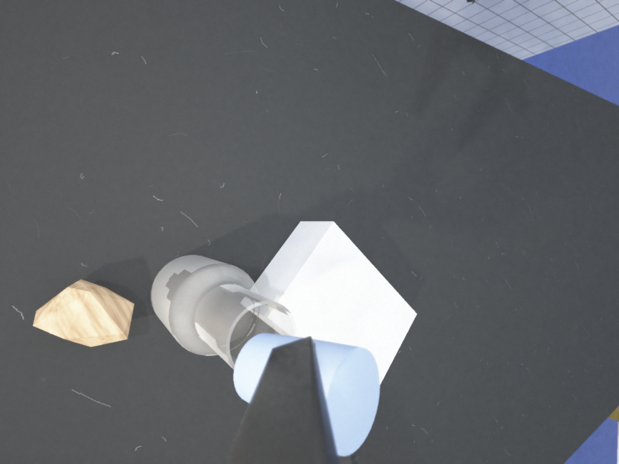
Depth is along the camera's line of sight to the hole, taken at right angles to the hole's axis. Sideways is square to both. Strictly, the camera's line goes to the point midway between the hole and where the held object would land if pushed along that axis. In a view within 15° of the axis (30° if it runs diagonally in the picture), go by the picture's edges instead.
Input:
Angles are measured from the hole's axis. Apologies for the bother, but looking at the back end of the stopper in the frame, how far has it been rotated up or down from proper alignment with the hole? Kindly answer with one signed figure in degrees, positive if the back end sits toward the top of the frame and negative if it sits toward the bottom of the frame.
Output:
+13°
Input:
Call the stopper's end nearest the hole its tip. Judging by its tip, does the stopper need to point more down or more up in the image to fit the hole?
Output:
up
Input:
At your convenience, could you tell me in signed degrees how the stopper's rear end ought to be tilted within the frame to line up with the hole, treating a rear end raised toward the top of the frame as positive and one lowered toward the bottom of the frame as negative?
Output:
-13°
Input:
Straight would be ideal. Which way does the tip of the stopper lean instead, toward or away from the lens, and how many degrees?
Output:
Toward the lens, 10°
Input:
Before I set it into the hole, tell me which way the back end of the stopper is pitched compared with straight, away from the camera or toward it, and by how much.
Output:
Away from the camera by 10°
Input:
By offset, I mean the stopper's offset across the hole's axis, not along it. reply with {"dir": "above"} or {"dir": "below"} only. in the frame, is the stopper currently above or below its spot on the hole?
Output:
{"dir": "below"}
